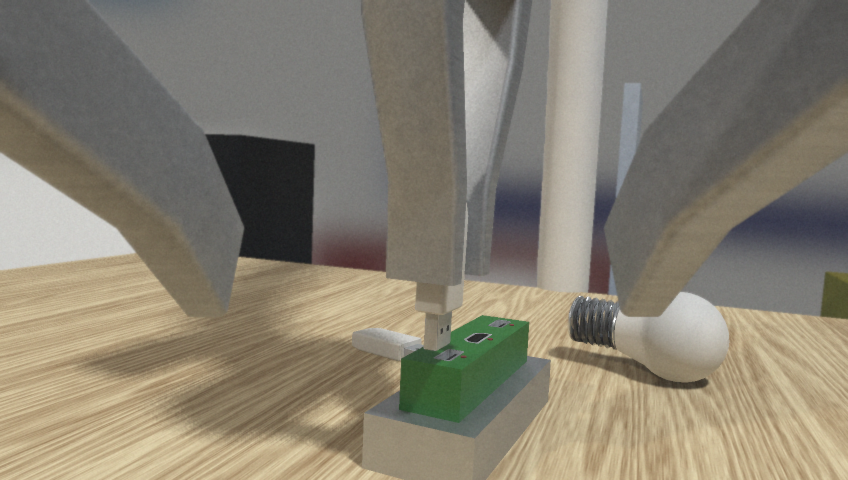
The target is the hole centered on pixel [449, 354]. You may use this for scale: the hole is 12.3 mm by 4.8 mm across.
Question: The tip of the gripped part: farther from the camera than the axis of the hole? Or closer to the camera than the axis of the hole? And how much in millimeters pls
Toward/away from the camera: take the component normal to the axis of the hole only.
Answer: 13.6 mm closer

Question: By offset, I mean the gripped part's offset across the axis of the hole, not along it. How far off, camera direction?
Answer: 13.6 mm too close to the camera.

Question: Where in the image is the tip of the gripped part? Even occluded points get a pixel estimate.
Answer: (437, 346)

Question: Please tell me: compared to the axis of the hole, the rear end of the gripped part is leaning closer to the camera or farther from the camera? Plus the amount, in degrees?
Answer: 1 deg farther

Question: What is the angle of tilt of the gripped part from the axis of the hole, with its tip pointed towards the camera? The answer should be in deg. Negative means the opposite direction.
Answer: 1

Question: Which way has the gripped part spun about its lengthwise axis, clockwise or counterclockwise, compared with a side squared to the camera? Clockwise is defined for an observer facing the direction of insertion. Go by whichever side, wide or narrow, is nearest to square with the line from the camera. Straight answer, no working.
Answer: Clockwise

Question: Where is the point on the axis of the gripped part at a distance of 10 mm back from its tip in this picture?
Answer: (438, 315)

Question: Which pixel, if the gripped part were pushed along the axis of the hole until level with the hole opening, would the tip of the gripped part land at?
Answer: (436, 366)

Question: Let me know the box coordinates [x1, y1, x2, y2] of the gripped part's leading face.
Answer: [423, 341, 450, 351]

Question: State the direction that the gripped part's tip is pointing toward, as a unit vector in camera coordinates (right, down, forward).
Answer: [-0.06, 0.99, 0.08]
